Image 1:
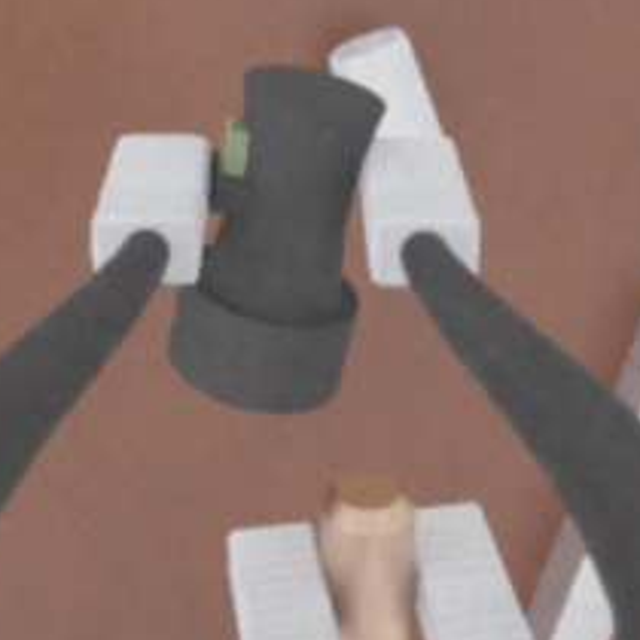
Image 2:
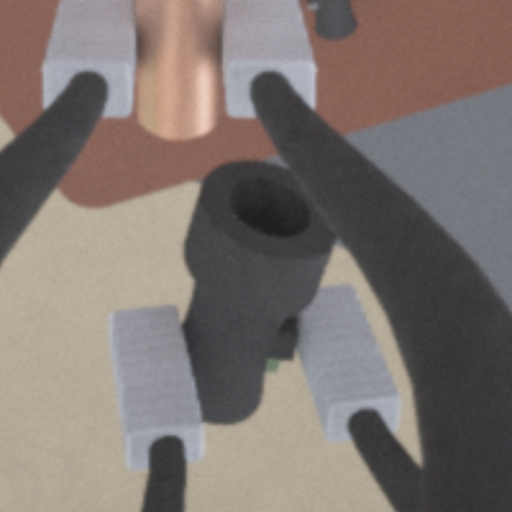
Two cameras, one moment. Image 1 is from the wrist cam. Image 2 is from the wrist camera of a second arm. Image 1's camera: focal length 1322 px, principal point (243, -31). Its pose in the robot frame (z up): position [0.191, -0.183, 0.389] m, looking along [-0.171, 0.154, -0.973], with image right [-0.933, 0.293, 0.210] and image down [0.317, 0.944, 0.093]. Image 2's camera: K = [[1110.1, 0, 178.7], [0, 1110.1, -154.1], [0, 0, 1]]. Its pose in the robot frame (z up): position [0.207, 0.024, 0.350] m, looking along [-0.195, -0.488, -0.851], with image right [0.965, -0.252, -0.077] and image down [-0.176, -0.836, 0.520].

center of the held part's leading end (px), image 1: (252, 364)
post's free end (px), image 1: (368, 490)
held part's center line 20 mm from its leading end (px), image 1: (286, 219)
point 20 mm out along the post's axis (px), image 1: (367, 350)
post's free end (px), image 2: (178, 123)
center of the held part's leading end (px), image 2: (270, 206)
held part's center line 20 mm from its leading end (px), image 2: (237, 303)
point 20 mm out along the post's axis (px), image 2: (178, 229)
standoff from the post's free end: 18.0 mm
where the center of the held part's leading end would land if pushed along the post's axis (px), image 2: (274, 111)
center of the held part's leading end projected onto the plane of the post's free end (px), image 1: (256, 489)
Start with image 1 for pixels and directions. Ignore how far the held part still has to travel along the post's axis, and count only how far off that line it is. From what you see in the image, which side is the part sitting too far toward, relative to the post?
The left
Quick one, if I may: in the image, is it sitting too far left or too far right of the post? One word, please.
left
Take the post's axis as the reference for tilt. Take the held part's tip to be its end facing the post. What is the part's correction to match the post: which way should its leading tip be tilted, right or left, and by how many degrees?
Right, 13 degrees
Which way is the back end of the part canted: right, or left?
It's canted right.
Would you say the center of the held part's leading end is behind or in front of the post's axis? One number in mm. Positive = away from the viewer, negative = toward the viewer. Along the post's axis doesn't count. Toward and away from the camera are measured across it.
0.2
